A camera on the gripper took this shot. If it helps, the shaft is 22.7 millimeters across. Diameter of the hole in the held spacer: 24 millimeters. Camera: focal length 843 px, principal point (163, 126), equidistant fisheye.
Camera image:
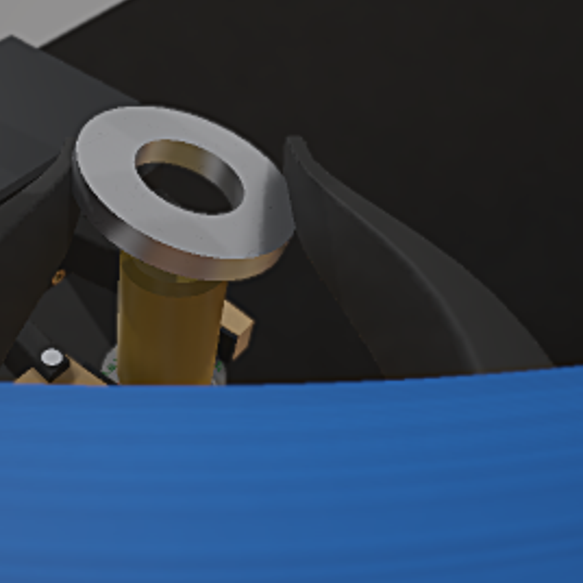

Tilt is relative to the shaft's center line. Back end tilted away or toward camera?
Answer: away

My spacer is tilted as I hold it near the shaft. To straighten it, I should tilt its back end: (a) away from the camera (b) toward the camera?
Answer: b

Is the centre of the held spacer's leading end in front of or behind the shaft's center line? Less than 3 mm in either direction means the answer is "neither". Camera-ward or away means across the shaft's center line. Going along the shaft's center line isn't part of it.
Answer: behind

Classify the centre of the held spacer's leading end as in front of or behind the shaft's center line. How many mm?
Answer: behind, 9 mm

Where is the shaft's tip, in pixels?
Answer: (175, 251)

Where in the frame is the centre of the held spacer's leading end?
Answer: (179, 198)

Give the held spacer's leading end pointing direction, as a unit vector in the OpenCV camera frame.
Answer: [-0.33, 0.80, 0.51]

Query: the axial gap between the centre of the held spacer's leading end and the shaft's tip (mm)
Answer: 7 mm

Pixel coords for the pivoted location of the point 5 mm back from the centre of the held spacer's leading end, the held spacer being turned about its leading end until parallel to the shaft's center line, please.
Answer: (181, 179)

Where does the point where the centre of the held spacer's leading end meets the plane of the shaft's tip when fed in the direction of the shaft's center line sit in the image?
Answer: (177, 222)
